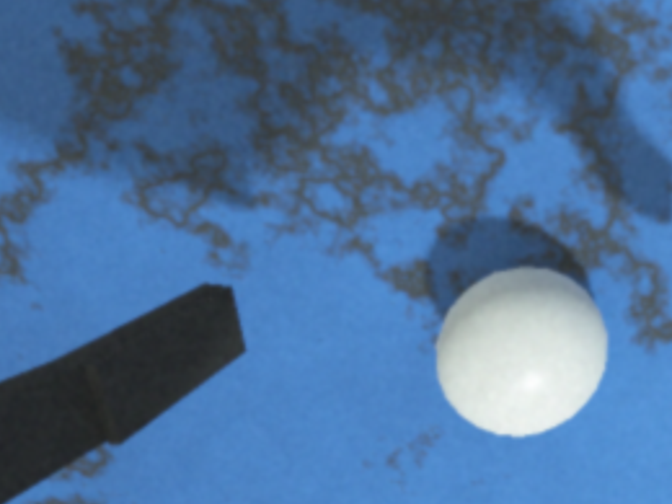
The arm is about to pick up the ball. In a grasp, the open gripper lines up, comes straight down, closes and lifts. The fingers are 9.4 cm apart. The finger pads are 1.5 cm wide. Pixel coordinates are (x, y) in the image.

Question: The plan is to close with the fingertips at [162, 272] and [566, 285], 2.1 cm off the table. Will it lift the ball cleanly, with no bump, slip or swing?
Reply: No
